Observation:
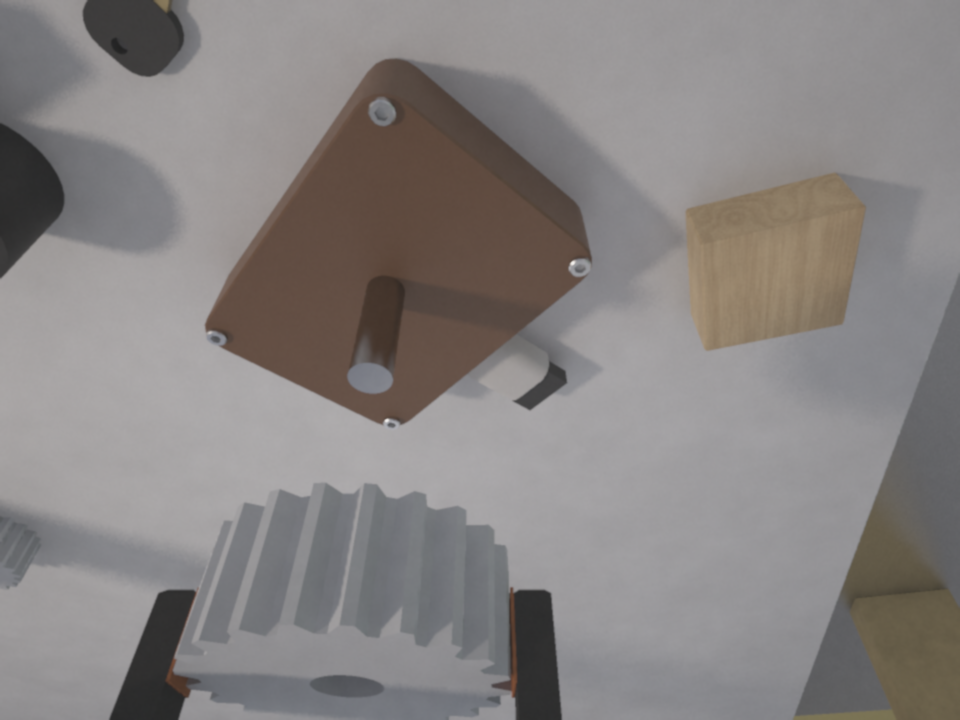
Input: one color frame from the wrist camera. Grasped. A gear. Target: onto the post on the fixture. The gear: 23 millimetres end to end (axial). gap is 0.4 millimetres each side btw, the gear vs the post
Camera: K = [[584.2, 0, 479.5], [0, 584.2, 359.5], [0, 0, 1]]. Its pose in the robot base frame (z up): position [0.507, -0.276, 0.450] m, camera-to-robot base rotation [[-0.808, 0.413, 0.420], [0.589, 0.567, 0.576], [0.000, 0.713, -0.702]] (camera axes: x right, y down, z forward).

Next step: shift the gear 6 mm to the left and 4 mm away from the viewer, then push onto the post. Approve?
Yes. It's already straight, so go ahead.

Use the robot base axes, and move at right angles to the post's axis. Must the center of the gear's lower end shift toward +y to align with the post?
No

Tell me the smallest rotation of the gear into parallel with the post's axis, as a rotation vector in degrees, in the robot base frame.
[0, -1, 0]

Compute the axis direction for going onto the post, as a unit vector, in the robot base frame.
[0.00, 0.00, -1.00]
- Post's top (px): (370, 378)
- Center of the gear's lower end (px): (366, 560)
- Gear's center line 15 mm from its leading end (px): (354, 639)
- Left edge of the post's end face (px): (347, 375)
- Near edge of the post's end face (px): (372, 363)
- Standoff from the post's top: 51 mm
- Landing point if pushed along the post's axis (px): (393, 372)
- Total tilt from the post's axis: 1°
